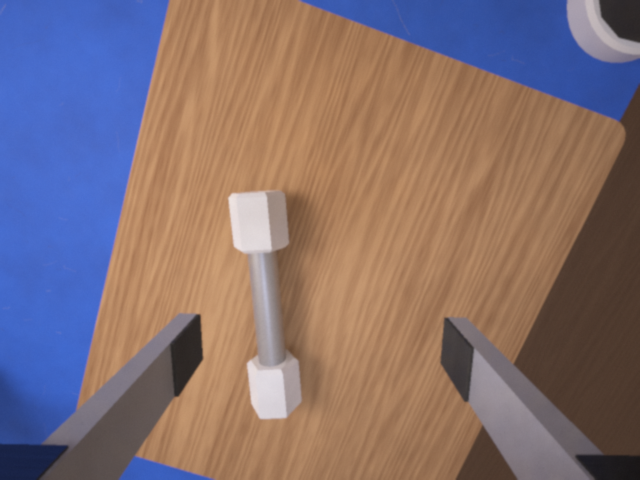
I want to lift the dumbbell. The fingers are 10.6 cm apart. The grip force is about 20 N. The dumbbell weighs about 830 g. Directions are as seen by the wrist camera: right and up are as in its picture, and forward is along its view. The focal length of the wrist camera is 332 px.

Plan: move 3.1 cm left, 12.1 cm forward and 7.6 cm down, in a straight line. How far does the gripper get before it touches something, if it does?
All the way
